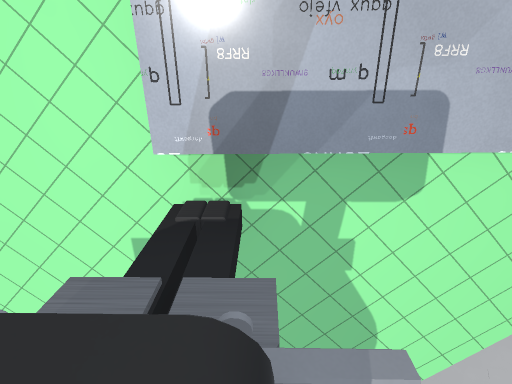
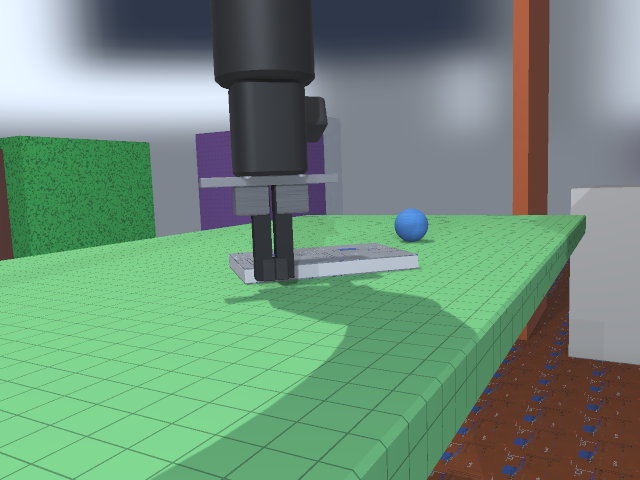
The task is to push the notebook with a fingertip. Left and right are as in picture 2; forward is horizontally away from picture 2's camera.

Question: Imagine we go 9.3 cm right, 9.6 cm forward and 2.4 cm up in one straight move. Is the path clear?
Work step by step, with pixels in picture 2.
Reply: Path of the gripper's tip: (274, 278) to (394, 224)
Height above the table: 0.7 cm to 3.1 cm
Nothing is in the way.
Answer: Yes
